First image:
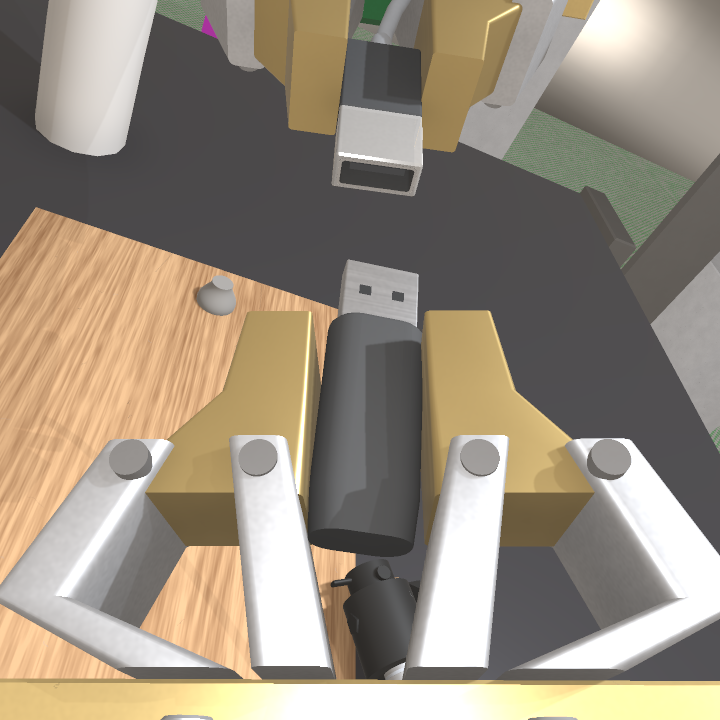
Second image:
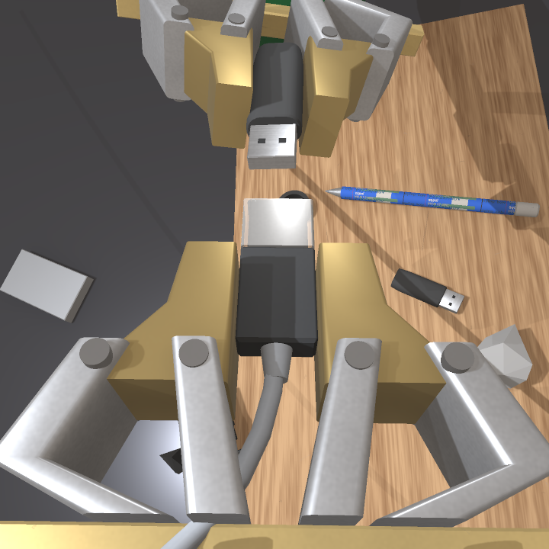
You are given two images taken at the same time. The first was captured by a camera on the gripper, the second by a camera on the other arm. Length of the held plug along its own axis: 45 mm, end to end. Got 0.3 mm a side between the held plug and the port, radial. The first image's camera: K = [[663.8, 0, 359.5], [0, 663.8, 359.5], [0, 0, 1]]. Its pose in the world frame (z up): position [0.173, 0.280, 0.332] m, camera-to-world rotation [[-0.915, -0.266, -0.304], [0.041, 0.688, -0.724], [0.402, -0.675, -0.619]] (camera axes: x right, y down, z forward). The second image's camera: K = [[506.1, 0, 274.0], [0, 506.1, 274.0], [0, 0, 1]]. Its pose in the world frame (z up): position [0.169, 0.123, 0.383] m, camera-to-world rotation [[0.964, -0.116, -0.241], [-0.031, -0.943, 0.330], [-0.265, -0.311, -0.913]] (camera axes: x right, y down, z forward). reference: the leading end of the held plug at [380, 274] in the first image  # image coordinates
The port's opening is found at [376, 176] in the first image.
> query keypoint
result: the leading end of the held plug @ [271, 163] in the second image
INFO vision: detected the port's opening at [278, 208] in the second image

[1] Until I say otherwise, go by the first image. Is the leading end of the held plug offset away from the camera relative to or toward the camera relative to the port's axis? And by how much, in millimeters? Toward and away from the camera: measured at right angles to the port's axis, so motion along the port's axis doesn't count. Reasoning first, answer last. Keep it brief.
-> The first image: tip at [380, 274], port at [376, 176]
The second image: tip at [271, 163], port at [278, 208]
Let g be the gap along the axis, d the offset away from the first image's camera, and s the offset to the right in the first image
s ≈ 1.2 mm
In the first image it looks 15.5 mm out along the axis: 0.66 g + 0.75 d - 0.01 s = 15.5
In the second image it looks 11.3 mm out along the axis: 0.76 g - 0.65 d + 0.09 s = 11.3
Solving: g = 18.5 mm, d = 4.4 mm
Final answer: away, 4.4 mm
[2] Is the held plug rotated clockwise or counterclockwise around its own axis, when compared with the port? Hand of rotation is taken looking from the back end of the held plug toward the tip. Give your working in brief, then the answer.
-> Across its tip, its midline runs from [344, 267] to [415, 281]
Matched to the port, that would run from [344, 268] to [416, 279]
So it's rolled about 5° clockwise
Final answer: clockwise
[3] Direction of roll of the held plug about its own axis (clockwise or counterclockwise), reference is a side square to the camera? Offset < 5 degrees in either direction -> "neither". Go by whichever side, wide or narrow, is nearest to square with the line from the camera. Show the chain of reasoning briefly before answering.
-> Across its tip, its midline runs from [344, 267] to [415, 281]
Square to the camera, that would run from [343, 271] to [416, 277]
So it's rolled about 11° clockwise
Final answer: clockwise
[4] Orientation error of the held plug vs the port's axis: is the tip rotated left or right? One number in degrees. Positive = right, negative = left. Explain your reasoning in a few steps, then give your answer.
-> Tip at [380, 274]
30 mm back along its center line: [368, 438]
If it were straight, that would be at [375, 439]
The difference has a component of 7.7 px left
At about 7.15 px/mm, that's 7.7 / 7.15 = 1.1 mm
Its back end leans asin(1.1 / 30) = 2° that way, so its tip points right
Final answer: 2
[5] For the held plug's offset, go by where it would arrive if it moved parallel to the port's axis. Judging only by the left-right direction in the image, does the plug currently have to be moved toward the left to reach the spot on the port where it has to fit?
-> Yes
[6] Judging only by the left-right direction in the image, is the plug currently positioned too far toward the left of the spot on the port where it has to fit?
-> No
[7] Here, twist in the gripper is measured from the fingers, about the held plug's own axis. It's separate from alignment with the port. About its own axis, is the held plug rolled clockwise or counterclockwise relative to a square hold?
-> clockwise
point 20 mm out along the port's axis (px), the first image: [373, 263]
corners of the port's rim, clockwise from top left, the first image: [342, 160], [415, 170], [409, 192], [338, 182]
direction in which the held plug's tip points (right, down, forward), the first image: [0.07, -0.84, 0.54]
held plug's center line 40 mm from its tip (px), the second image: [278, 66]
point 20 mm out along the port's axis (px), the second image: [278, 146]
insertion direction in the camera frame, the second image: [-0.01, 0.84, -0.55]
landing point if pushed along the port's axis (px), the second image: [270, 220]
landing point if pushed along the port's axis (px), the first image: [382, 195]
